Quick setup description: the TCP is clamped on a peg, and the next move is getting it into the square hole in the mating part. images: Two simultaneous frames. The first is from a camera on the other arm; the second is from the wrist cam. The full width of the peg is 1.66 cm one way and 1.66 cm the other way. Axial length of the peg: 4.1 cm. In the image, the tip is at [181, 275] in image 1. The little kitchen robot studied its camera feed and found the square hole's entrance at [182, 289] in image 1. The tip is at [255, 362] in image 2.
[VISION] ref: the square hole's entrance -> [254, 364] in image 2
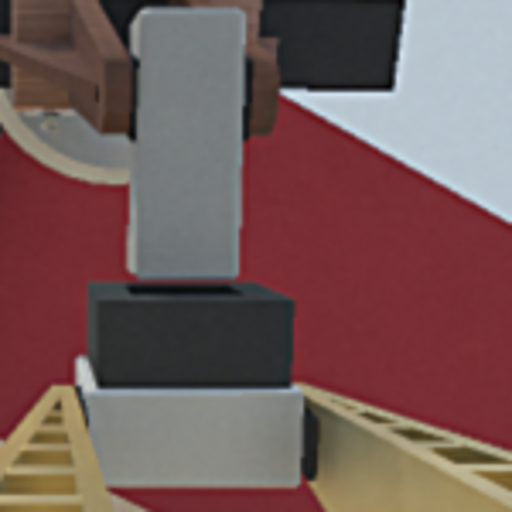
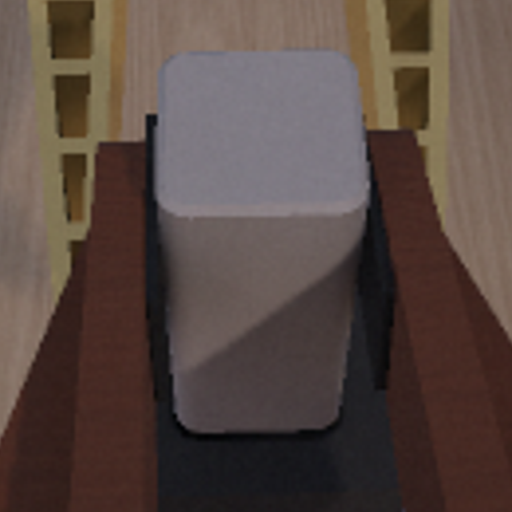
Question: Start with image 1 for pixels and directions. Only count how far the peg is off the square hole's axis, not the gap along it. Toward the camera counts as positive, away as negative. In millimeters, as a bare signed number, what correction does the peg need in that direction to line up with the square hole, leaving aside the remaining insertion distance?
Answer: 0.9

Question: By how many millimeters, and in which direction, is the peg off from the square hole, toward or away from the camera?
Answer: 0.9 mm away from the camera
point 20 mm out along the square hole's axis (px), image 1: [184, 167]
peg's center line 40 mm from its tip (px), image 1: [186, 25]
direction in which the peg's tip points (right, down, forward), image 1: [0.00, 0.99, 0.17]
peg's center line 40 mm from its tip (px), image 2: [260, 134]
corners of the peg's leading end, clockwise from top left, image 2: [182, 301], [324, 297], [333, 425], [182, 429]
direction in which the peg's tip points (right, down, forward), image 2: [-0.02, 0.71, 0.71]
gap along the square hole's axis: 2.3 mm
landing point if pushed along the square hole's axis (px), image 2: [255, 372]
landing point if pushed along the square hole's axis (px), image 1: [181, 289]

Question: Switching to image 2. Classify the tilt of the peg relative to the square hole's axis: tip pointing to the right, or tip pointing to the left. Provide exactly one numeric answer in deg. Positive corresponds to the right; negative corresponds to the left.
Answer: -0.1

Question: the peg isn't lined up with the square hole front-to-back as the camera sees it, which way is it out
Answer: forward, toward the camera
